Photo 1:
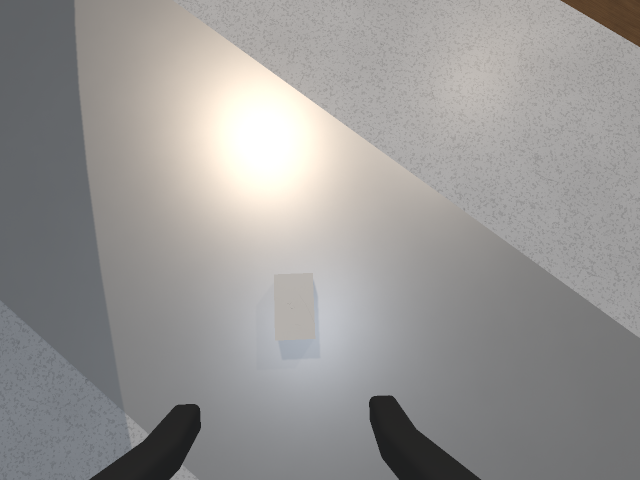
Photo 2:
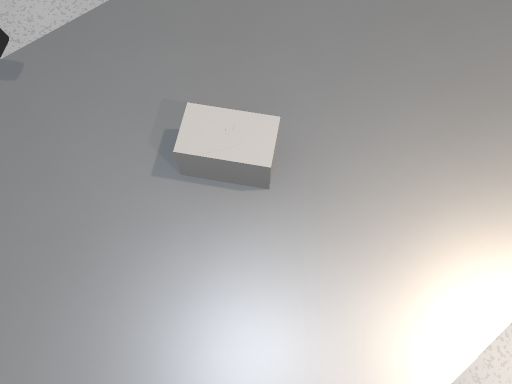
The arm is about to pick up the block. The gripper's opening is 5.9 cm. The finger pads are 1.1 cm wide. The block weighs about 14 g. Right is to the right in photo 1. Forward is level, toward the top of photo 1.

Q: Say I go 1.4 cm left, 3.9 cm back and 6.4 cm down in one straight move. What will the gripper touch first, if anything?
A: Nothing
